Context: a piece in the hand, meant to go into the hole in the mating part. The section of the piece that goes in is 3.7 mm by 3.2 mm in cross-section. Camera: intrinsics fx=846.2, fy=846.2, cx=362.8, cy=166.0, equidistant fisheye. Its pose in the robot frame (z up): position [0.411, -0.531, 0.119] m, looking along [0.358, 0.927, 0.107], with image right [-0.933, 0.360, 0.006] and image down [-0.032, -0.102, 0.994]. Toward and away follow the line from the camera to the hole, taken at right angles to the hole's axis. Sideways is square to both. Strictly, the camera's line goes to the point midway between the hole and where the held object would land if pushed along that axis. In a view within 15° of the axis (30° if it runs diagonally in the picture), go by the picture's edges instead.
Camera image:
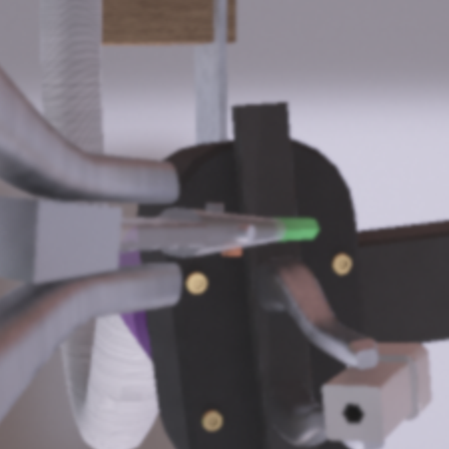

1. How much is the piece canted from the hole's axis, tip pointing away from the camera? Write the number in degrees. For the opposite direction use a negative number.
6
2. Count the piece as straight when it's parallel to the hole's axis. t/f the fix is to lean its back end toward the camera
false
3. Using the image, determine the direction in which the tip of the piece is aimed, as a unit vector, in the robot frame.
[0.05, 0.99, 0.16]
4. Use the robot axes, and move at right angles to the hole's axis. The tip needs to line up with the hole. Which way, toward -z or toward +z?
+z
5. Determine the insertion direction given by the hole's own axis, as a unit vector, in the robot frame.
[0.00, 1.00, 0.04]
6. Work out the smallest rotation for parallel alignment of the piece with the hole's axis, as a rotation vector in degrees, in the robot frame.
[-7, 0, 3]
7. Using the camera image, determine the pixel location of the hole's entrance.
[353, 413]
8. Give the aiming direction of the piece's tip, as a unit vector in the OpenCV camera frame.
[0.31, 0.06, 0.95]
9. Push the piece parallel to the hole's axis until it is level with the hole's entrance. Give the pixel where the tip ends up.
[310, 227]
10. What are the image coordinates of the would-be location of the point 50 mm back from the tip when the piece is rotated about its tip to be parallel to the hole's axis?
[134, 280]
